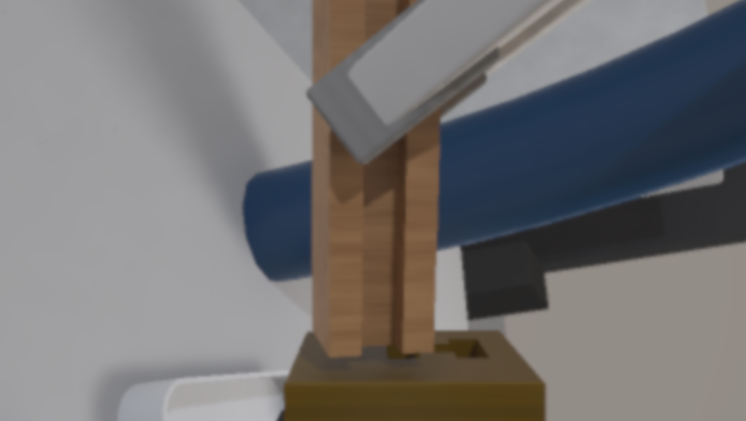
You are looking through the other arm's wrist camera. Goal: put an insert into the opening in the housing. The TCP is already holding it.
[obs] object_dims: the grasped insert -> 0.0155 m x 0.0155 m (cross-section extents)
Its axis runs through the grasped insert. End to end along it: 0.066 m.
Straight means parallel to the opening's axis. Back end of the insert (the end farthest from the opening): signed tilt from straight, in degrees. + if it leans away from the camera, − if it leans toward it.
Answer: -4.2°
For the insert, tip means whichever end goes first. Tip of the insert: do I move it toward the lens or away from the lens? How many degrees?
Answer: Toward the lens, 4.2°
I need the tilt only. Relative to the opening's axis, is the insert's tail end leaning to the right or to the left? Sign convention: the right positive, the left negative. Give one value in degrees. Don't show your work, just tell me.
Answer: 1.2
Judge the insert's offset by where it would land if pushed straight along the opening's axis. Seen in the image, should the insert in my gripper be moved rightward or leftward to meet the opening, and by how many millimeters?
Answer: Rightward, 10.3 mm
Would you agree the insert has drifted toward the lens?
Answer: Yes
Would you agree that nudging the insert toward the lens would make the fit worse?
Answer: Yes
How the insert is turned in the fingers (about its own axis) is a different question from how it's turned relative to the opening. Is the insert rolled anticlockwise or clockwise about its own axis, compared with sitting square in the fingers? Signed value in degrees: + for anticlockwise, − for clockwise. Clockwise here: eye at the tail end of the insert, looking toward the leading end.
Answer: 17.3
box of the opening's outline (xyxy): [385, 338, 488, 358]
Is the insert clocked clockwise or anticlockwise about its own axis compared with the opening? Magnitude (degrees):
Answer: 13.0 degrees anticlockwise
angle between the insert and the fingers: 51.5 degrees
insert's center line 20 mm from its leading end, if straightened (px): [369, 209]
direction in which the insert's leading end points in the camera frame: [-0.01, 0.99, 0.17]
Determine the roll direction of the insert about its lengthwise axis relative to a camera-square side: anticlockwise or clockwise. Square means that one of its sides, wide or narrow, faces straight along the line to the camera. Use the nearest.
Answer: anticlockwise
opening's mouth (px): [434, 348]
